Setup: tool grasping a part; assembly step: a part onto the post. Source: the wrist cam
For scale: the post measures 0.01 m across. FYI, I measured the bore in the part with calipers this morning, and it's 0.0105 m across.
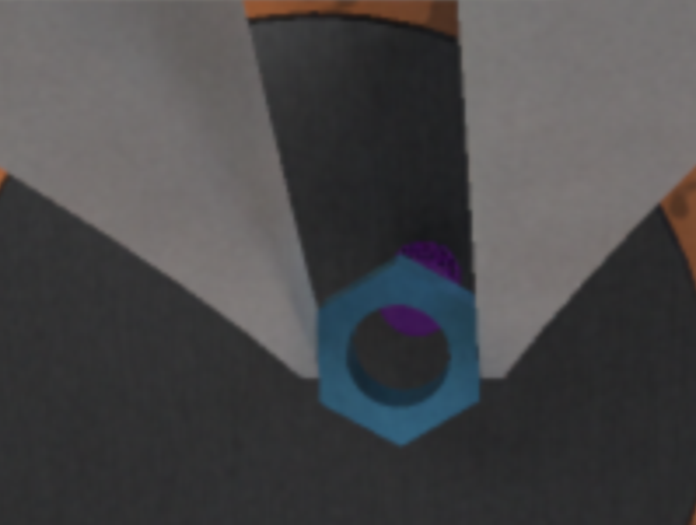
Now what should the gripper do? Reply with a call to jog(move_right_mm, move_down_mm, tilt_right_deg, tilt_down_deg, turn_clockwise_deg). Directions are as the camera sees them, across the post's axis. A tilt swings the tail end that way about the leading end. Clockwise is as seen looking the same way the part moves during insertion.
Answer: jog(-0.1, -0.1, 0, 0, 0)
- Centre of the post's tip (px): [416, 298]
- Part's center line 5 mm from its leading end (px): [400, 350]
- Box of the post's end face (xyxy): [378, 260, 455, 336]
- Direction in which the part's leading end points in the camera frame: [0.00, -0.23, 0.97]
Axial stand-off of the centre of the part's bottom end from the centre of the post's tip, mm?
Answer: Can't tell exactly from nearly end-on: probably 21 to 41 mm. A look from the side would help.
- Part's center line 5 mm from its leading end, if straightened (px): [400, 350]
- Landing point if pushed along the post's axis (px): [417, 299]
